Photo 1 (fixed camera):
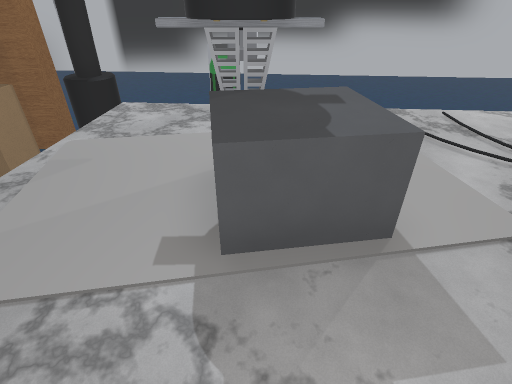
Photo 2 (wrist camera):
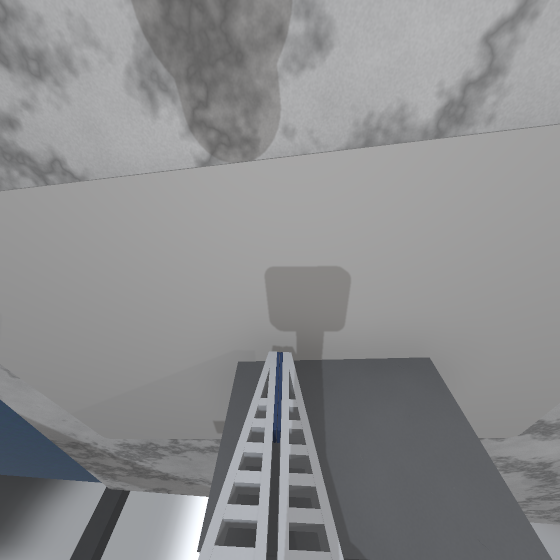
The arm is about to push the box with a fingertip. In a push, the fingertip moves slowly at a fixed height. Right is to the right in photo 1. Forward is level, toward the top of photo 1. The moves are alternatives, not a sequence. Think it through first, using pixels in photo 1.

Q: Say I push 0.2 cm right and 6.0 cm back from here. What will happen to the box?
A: Center of mass: (293, 158)
Path: (243, 153) to (243, 184)
Looking along the push, its line passes 3.7 cm right of the center of mass.
Pushing on the right turns it counterclockwise.
Answer: It slides, and turns counterclockwise by about 20° (seen from above).

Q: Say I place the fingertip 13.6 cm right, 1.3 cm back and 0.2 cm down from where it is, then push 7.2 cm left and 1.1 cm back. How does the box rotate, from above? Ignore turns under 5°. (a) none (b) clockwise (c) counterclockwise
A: Center of mass: (293, 158)
Path: (386, 161) to (312, 166)
Looking along the push, its line passes 3.9 cm right of the center of mass.
Pushing on the right turns it counterclockwise.
Answer: c

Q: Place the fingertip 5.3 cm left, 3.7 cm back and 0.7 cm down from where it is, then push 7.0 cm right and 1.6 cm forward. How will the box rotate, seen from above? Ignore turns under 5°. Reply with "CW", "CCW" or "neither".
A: Center of mass: (293, 158)
Path: (183, 178) to (261, 169)
Looking along the push, its line passes 5.0 cm left of the center of mass.
Pushing on the left turns it clockwise.
Answer: CW

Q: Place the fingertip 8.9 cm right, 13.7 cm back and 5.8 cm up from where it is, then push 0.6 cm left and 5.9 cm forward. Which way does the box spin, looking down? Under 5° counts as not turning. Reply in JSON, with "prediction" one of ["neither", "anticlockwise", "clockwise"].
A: Center of mass: (293, 158)
Path: (413, 163) to (364, 122)
Looking along the push, its line passes 4.3 cm right of the center of mass.
Pushing on the right turns it counterclockwise.
Answer: {"prediction": "anticlockwise"}

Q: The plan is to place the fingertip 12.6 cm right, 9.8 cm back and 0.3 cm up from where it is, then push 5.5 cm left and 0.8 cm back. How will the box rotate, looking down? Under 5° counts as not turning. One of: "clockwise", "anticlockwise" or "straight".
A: Center of mass: (293, 158)
Path: (418, 209) to (343, 215)
Looking along the push, its line passes 4.3 cm left of the center of mass.
Pushing on the left turns it clockwise.
Answer: clockwise
